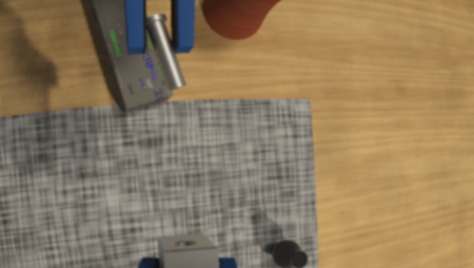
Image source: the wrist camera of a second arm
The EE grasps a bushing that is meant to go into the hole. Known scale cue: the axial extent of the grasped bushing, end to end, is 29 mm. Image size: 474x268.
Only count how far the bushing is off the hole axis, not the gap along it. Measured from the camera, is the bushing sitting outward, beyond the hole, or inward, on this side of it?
Outward
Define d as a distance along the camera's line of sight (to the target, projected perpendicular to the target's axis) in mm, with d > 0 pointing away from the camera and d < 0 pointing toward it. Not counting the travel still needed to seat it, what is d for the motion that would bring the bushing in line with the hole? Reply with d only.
-13.7
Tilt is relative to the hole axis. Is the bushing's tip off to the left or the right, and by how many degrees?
The right, 17°
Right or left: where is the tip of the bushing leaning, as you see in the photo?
right
